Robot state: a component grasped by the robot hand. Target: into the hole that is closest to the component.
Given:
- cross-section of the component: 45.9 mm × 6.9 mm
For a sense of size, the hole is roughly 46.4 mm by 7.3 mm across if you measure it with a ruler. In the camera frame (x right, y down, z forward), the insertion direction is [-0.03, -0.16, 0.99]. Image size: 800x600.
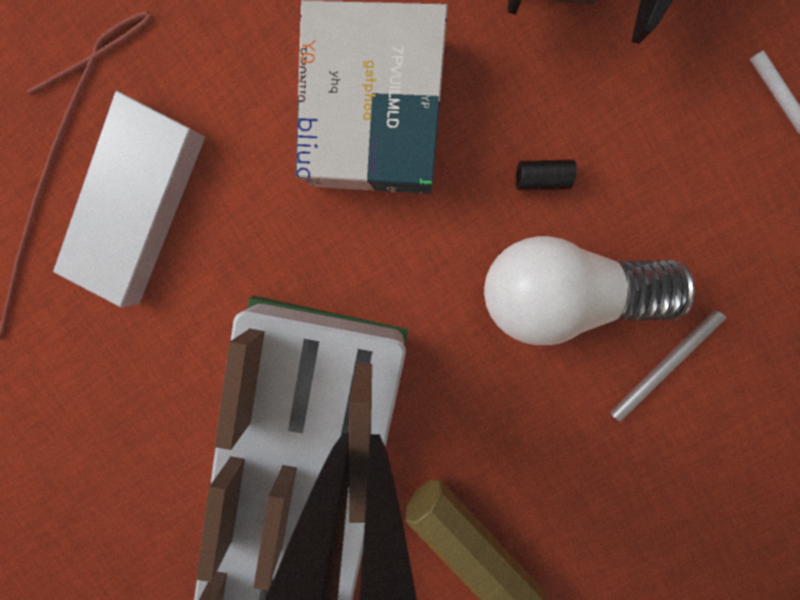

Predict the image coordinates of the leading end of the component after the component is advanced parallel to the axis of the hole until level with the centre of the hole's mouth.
(365, 400)
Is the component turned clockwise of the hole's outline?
No.
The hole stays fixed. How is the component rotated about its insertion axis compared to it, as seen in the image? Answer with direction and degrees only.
counterclockwise 10 degrees
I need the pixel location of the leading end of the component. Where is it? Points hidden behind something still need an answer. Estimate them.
(363, 412)
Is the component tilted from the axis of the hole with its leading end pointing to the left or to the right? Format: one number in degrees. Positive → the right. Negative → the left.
-1
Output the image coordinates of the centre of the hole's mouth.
(356, 396)
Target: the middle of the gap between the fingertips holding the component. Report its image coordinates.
(361, 443)
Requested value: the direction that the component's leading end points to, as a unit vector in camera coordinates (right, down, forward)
[-0.03, -0.19, 0.98]
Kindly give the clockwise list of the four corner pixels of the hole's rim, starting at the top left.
(357, 348), (373, 351), (354, 442), (339, 440)
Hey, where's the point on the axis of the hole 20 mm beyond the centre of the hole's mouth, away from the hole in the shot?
(352, 416)
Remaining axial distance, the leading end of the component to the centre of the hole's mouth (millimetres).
11.9 mm
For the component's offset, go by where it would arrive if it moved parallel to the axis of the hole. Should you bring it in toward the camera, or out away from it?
In toward the camera
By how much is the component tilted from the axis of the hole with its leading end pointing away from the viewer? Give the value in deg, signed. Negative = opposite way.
-2
